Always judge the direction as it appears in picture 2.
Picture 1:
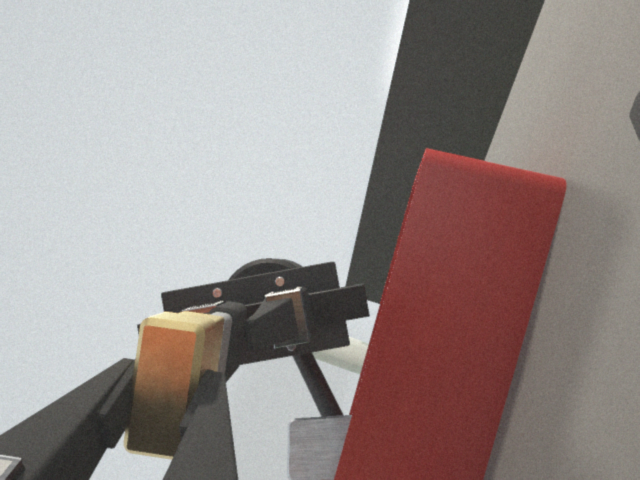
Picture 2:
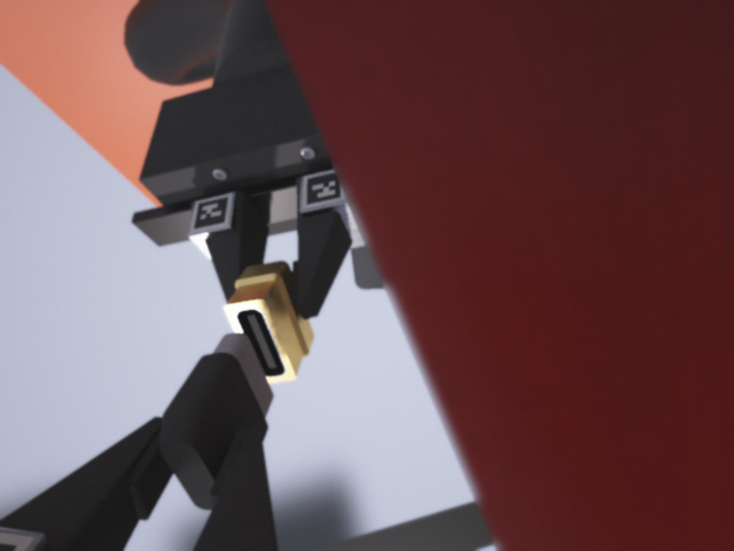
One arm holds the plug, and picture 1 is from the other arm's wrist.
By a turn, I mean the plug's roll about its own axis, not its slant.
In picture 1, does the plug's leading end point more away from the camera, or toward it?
Toward
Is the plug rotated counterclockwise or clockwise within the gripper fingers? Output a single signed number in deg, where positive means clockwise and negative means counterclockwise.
-18
